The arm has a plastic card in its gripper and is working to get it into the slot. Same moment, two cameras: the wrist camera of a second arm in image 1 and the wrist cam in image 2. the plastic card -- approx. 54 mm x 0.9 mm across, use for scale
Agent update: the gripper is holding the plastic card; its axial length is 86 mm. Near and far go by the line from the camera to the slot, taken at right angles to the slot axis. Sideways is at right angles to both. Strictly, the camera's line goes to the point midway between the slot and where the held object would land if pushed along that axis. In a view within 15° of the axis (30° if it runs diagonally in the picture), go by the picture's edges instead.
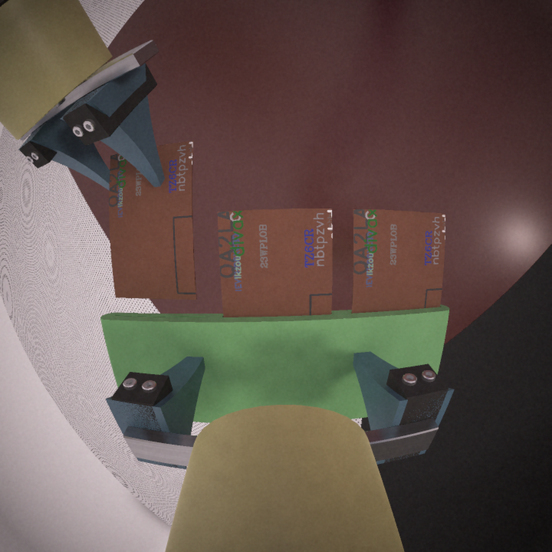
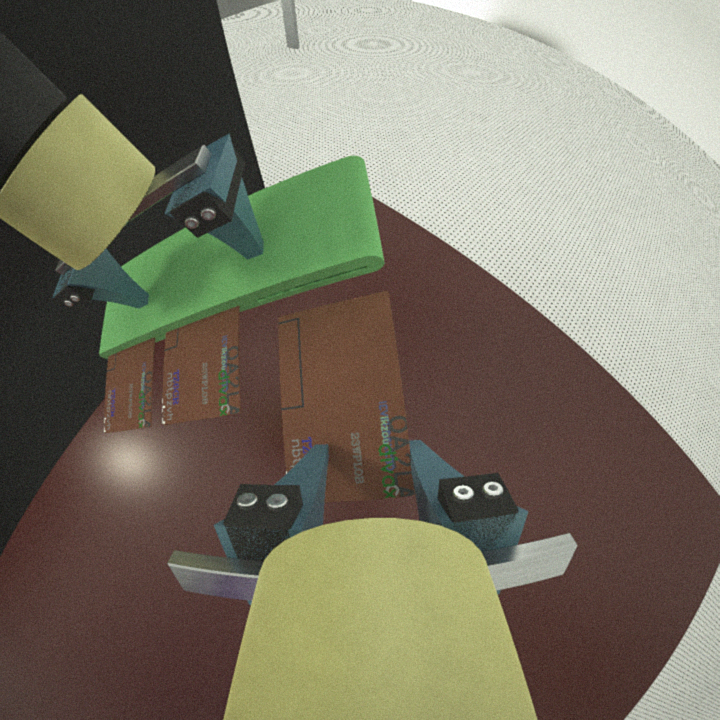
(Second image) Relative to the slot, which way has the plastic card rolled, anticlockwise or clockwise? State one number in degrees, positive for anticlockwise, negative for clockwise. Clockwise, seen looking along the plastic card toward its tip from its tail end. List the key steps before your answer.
Across its tip, its midline runs from (281, 316) to (385, 291)
Matched to the slot, that would run from (282, 317) to (384, 290)
So it's rolled about 2° clockwise
Answer: -2

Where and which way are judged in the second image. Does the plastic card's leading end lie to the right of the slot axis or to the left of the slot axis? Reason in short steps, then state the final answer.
Tip at (330, 304), slot at (307, 284)
Gap along the axis ≈ 6.8 mm
Pushed straight in, it lands at (329, 291)
Its miss has a component of 21.0 px to the right
Scale that way ≈ 2.21 px/mm
Offset = 21.0 / 2.21 = 9.5 mm
Answer: right

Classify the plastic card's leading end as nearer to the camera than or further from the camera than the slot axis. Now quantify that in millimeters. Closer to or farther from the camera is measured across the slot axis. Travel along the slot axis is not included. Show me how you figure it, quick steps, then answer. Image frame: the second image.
The second image: tip at (330, 304), slot at (307, 284)
The first image: tip at (153, 298), slot at (155, 316)
Let g be the gap along the axis, d the offset away from the second image's camera, and s the offset to the right in the second image
s ≈ 9.5 mm
In the second image it looks 9.6 mm out along the axis: 0.87 g + 0.5 d - 0.02 s = 9.6
In the first image it looks -0.1 mm across the axis (right is positive): 0.77 d - 0.64 s = -0.1
Solving: g = 6.8 mm, d = 7.8 mm
Answer: further, 7.8 mm

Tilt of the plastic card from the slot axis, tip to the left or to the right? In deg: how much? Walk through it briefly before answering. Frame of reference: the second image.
Tip at (330, 304)
50 mm back along its center line: (339, 414)
If it were straight, that would be at (341, 413)
The difference has a component of 1.8 px to the left
At about 2.43 px/mm, that's 1.8 / 2.43 = 0.7 mm
Its tail end leans asin(0.7 / 50) = 1° that way, so its tip points to the right
Answer: right, 1 deg

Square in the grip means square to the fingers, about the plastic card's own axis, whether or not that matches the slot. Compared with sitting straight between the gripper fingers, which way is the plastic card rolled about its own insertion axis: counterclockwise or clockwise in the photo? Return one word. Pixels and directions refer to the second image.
counterclockwise

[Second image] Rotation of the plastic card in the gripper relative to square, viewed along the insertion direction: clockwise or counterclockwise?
Counterclockwise

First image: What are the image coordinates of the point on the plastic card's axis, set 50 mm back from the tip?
(147, 209)

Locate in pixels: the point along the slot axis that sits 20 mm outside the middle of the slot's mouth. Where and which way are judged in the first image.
(151, 279)

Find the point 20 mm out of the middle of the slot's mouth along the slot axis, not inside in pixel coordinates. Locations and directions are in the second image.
(310, 325)

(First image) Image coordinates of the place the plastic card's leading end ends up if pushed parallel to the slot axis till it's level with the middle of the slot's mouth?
(154, 310)

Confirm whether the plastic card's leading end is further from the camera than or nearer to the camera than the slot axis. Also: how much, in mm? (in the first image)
further, 12.3 mm

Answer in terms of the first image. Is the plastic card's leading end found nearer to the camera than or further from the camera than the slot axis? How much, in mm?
further, 12.3 mm
